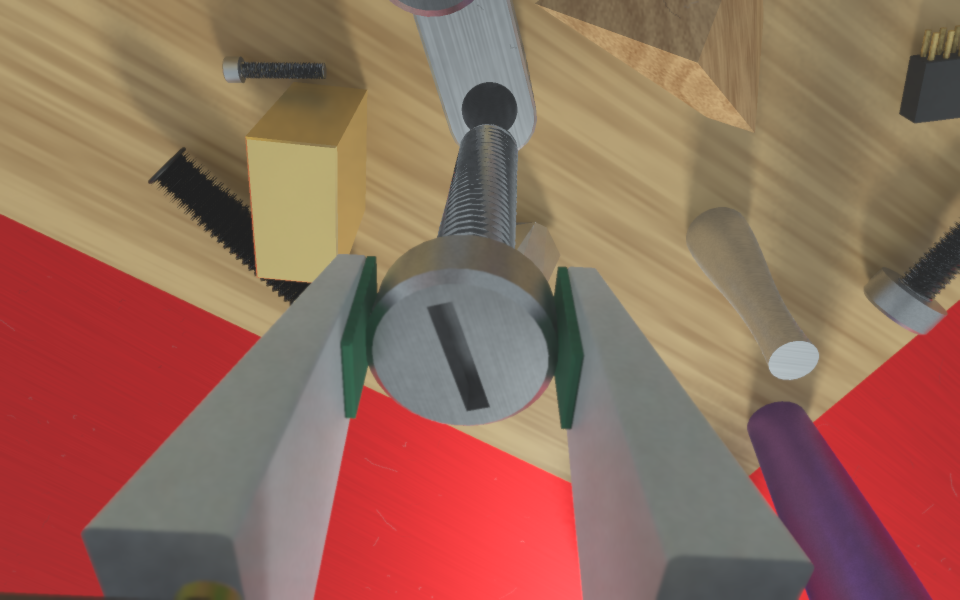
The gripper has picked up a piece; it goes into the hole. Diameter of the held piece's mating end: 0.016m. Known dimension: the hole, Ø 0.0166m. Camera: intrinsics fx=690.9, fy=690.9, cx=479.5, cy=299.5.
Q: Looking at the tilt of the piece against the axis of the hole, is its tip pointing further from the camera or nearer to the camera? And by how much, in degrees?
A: 0 degrees
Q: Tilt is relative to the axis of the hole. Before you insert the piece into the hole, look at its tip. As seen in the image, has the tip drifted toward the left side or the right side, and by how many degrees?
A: The right side, 3 degrees
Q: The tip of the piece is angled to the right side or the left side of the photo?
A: It is angled to the right side.
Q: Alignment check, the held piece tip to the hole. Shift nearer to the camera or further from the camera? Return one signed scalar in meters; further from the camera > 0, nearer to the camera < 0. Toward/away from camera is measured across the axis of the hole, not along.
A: -0.0025
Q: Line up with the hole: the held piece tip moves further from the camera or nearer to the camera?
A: nearer
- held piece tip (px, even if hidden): (488, 151)
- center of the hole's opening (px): (489, 110)
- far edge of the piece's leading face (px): (488, 177)
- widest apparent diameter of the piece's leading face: 54 px
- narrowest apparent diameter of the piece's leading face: 52 px
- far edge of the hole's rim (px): (489, 137)
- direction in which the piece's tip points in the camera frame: [0.06, -0.53, 0.84]
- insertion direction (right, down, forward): [0.01, -0.53, 0.84]
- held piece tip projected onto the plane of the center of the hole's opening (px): (488, 118)
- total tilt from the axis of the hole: 3 degrees
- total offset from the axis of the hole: 0.0025 m
